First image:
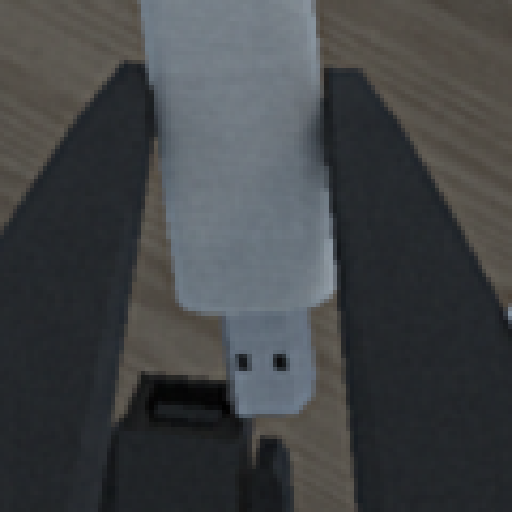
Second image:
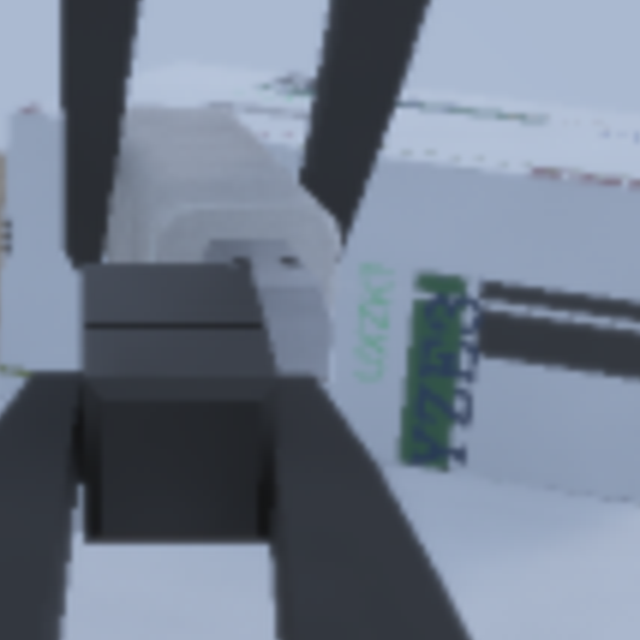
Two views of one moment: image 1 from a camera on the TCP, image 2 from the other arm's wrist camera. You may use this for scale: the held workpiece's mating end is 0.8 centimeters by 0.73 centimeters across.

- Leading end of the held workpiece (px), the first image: (271, 397)
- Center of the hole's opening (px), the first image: (188, 405)
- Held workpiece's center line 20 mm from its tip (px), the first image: (250, 205)
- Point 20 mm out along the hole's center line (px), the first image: (192, 217)
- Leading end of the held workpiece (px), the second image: (279, 334)
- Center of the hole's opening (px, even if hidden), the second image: (165, 339)
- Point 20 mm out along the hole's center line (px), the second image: (155, 257)
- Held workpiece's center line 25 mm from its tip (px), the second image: (211, 239)
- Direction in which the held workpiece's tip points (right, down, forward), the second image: [0.18, 0.32, -0.93]
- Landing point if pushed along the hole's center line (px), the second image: (281, 342)
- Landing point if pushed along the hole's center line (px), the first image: (270, 413)
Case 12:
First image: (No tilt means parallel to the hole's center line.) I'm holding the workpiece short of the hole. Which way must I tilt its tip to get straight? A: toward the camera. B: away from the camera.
B
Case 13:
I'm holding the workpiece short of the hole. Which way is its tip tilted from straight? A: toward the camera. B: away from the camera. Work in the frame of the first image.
A
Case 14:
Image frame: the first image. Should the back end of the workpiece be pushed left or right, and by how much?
Right, 7.6°
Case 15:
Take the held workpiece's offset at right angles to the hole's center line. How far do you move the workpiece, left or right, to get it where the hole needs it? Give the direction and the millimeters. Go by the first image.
8.0 mm left
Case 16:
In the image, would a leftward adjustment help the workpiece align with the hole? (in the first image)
Yes
